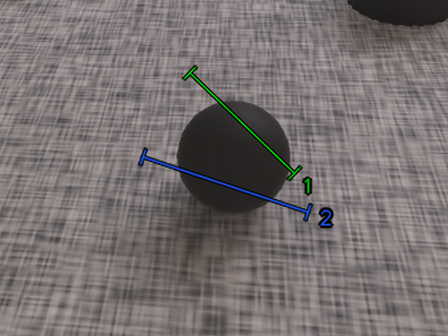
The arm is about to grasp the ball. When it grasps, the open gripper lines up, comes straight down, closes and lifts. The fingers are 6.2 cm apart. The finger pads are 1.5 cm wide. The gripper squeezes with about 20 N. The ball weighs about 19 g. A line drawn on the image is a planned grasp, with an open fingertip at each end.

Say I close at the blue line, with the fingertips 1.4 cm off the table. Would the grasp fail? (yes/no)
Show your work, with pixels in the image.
Open fingertips: [143, 157] and [308, 212]
Way in: clear.
The fingers overlap it by 2.5 cm from their tips.
Width at the pads: 3.8 cm
Once gripped, the pads press on it head-on.
Weight: about 19 g
Center of mass: [233, 157], 0.9 cm horizontally from the middle of where it's gripped
The pads can hold that.
Answer: no
